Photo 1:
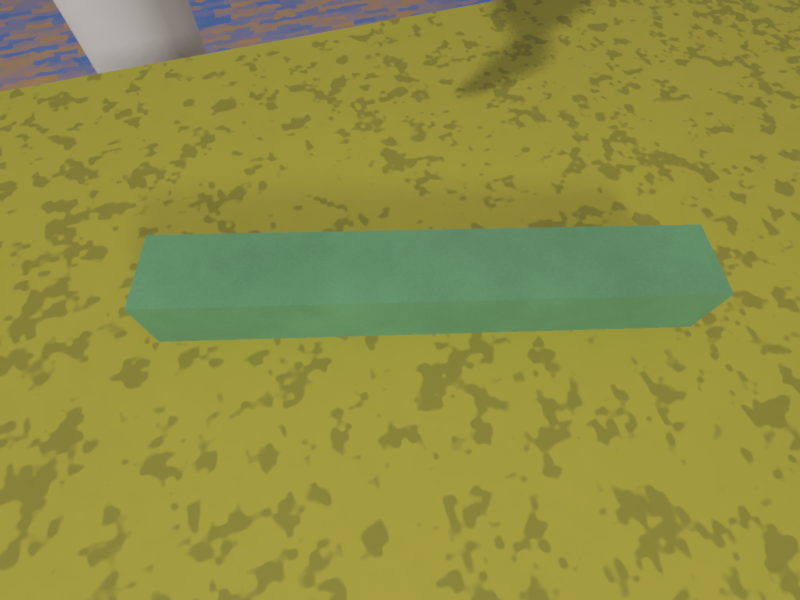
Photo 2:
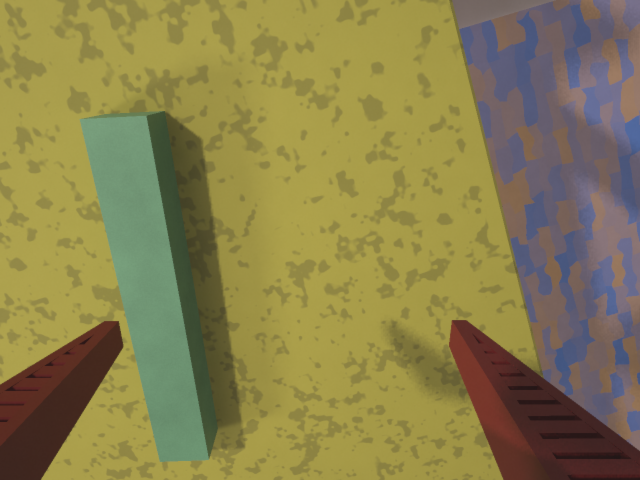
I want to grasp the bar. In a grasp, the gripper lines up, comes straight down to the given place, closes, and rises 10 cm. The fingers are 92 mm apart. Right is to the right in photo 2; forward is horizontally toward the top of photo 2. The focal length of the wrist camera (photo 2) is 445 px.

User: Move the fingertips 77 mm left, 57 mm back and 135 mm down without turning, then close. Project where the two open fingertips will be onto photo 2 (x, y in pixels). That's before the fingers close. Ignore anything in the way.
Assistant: [101, 291] and [252, 291]

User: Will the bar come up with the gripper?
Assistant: Yes

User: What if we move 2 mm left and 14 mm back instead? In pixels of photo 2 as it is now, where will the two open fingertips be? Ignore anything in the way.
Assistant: [123, 376] and [439, 375]

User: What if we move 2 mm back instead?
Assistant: [120, 340] and [447, 339]
